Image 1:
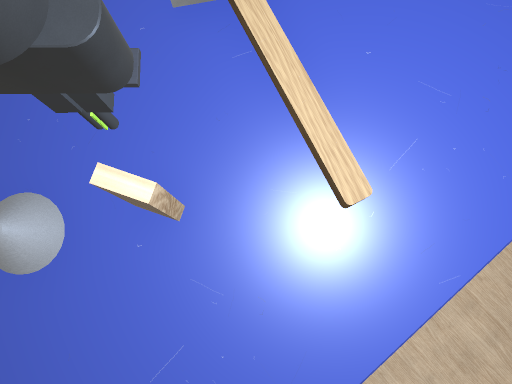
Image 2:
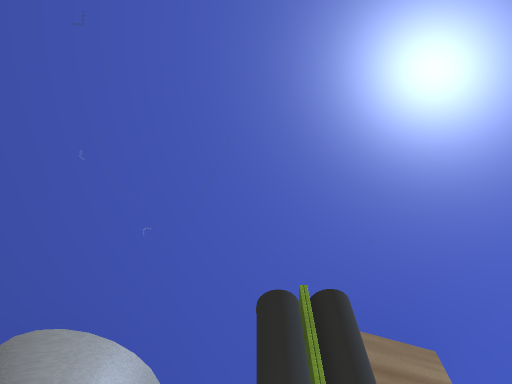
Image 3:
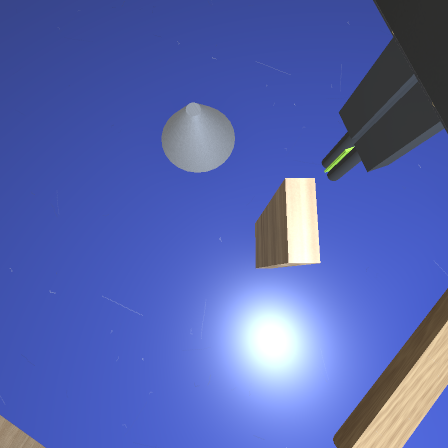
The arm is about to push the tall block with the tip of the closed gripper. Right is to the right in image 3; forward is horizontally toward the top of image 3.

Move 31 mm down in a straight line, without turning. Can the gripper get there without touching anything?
Yes.
